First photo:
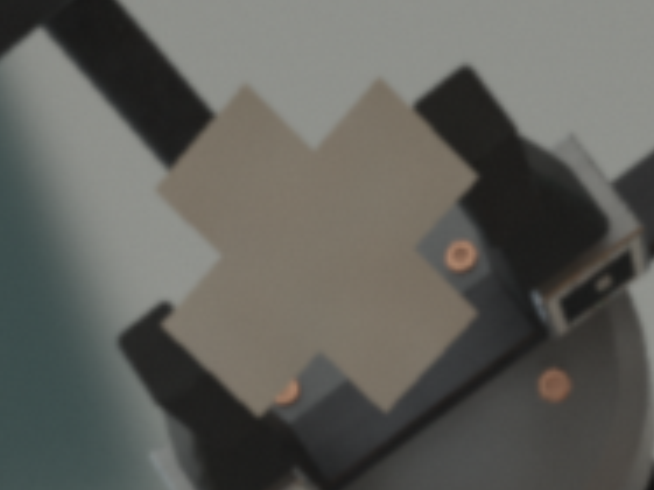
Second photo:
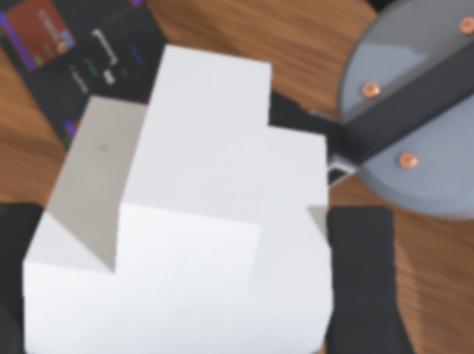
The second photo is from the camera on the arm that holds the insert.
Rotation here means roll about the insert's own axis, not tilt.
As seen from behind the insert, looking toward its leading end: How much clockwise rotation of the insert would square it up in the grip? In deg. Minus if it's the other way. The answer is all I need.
-11
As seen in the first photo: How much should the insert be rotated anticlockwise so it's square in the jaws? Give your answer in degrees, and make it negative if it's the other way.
-11
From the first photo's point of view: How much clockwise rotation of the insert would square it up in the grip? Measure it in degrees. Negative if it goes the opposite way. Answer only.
11
